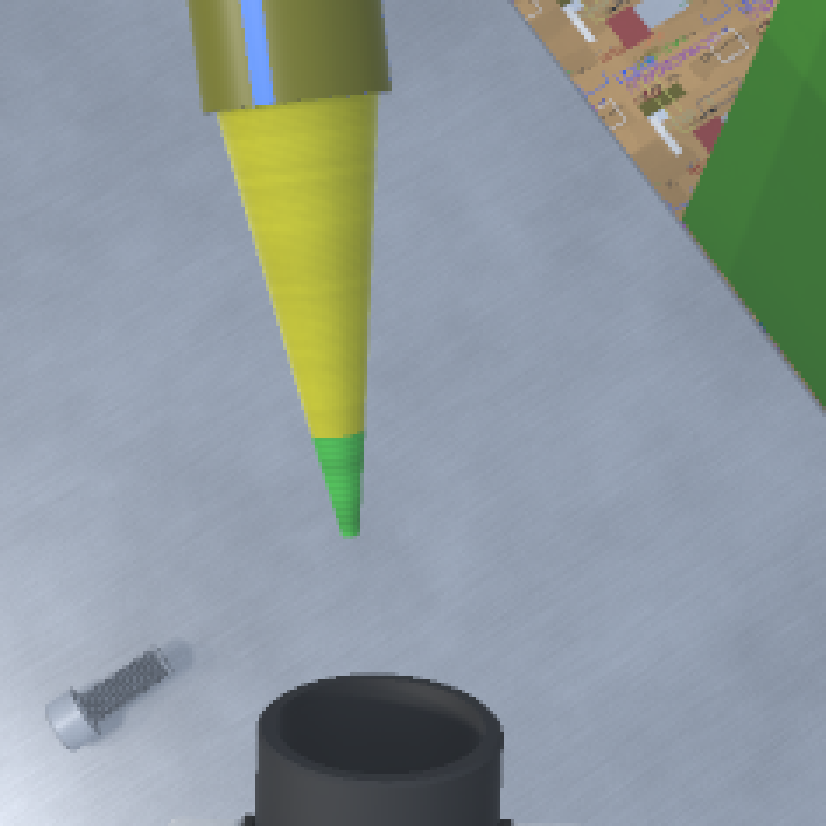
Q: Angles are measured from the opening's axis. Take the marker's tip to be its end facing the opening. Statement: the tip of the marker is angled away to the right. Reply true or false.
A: true

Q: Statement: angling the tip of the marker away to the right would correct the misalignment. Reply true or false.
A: false

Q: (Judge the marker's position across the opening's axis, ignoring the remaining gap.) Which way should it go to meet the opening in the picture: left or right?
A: Right

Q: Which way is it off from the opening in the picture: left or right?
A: Left

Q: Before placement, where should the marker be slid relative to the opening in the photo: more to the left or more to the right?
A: It should be slid more to the right.
